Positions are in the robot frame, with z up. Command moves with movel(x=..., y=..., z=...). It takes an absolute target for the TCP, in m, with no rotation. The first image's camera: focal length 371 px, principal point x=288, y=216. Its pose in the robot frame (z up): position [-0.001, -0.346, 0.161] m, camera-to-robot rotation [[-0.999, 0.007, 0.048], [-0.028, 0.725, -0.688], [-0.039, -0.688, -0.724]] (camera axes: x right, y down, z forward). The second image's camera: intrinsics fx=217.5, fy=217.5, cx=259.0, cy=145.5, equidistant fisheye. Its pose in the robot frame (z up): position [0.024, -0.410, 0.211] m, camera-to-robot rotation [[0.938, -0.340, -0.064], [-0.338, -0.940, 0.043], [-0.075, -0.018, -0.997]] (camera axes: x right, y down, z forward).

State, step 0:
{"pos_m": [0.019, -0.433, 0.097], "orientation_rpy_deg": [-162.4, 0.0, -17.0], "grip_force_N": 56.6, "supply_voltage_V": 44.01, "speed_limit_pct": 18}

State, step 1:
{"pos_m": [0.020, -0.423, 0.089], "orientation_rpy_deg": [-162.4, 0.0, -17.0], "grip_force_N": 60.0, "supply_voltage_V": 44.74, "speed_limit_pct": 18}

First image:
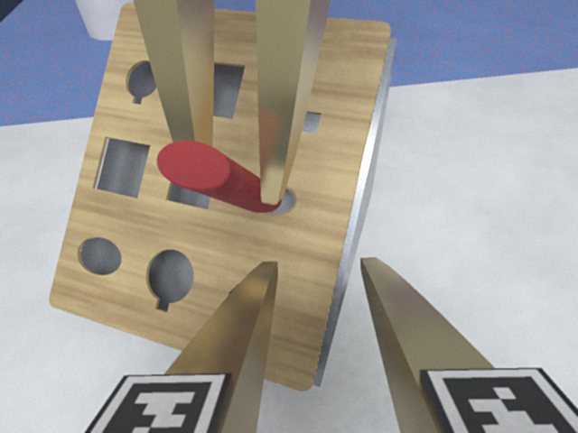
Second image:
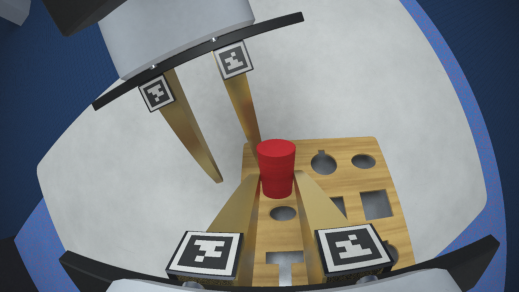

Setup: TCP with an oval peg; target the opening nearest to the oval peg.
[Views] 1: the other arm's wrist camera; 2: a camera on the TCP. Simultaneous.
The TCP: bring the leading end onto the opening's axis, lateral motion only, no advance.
movel(x=0.023, y=-0.426, z=0.091)
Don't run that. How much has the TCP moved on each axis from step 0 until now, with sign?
[0.001, 0.010, -0.008]
